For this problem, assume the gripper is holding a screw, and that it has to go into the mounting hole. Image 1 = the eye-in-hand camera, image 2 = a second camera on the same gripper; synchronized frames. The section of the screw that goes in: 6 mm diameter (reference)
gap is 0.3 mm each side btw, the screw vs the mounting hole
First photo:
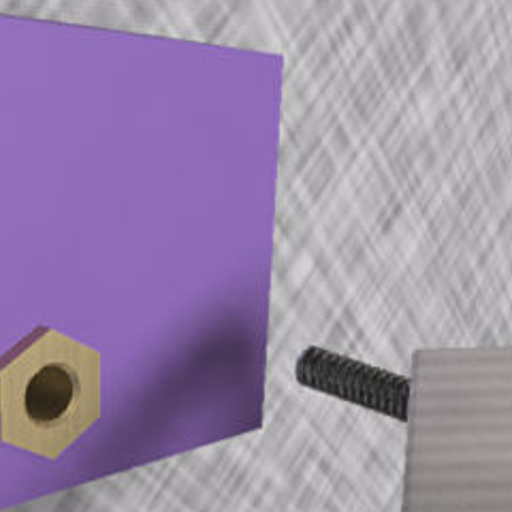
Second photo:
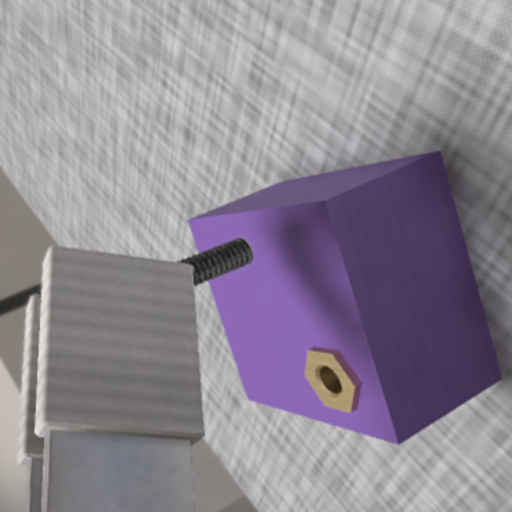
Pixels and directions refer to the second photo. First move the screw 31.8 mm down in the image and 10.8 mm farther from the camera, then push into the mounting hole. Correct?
No. Swing the screw's rear end 4.2° farther from the camera, pivoting on its leading end. Then make that move, and guide it straight in.

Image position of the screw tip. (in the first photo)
(306, 365)

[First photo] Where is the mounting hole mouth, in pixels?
(52, 395)

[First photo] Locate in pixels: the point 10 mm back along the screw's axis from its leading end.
(367, 386)

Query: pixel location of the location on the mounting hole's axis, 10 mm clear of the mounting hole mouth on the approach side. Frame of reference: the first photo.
(115, 417)

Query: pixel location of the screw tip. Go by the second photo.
(244, 250)

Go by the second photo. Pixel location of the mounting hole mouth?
(328, 381)

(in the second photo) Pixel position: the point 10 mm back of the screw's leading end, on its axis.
(205, 266)

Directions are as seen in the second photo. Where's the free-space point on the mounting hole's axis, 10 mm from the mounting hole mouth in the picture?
(293, 401)

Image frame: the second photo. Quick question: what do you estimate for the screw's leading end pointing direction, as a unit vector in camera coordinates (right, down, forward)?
[0.85, -0.32, 0.41]

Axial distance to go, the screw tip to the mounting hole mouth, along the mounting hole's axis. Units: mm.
9.7 mm

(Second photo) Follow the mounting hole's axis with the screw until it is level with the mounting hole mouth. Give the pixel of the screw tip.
(281, 234)

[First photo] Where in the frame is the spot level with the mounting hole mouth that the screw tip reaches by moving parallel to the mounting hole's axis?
(252, 348)
